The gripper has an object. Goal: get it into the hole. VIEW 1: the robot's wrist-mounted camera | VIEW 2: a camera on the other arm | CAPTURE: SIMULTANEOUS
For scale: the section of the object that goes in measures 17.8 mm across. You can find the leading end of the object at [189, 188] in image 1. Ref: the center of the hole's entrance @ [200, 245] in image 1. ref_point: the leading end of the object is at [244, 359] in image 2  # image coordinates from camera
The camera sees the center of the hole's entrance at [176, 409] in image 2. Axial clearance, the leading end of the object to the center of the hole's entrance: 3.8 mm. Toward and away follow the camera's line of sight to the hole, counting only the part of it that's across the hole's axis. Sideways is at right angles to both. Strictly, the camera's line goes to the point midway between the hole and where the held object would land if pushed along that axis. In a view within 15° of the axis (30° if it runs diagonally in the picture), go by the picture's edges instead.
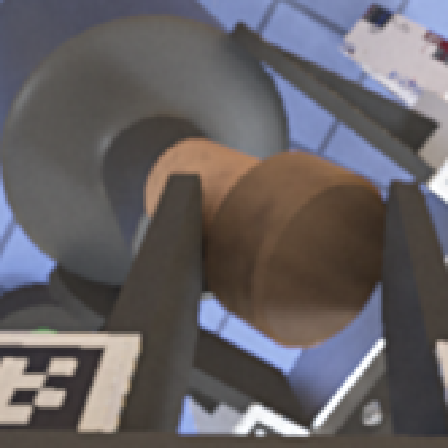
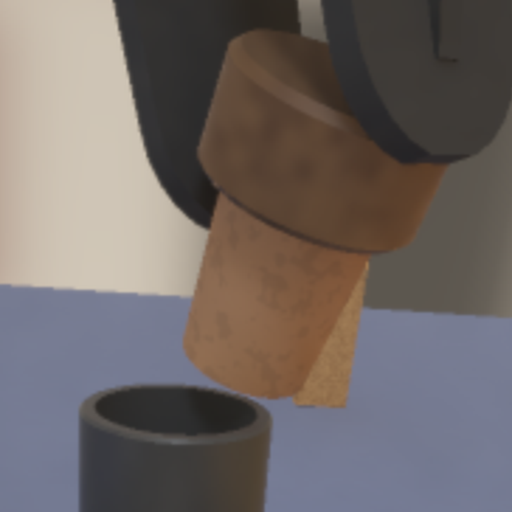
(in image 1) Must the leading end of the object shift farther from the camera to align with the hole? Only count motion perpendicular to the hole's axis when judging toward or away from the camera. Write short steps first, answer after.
Image 1: tip at [189, 188], hole at [200, 245]
Image 2: tip at [244, 359], hole at [176, 409]
Let g be the gap along the axis, d the offset away from image 1's camera, and s the offset to the right in image 1
s ≈ 2.8 mm
In image 1 it looks -8.6 mm out along the axis: 0.51 g + 0.86 d - 0.02 s = -8.6
In image 2 it looks 6.4 mm out along the axis: 0.96 g - 0.26 d - 0.13 s = 6.4
Solving: g = 3.8 mm, d = -12.2 mm
Answer: Yes

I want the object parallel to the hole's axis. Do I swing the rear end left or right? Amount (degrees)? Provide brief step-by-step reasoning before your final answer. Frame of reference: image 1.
Tip at [189, 188]
30 mm back along its center line: [318, 259]
If it were straight, that would be at [244, 281]
The difference has a component of 77.7 px right
At about 7.69 px/mm, that's 77.7 / 7.69 = 10.1 mm
Its rear end leans asin(10.1 / 30) = 20° that way, so its tip points left
Answer: Left, 20 degrees

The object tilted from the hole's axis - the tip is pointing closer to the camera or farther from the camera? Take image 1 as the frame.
Closer
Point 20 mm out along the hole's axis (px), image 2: [185, 222]
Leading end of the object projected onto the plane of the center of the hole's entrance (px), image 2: [242, 390]
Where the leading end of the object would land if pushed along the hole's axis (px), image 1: [183, 178]
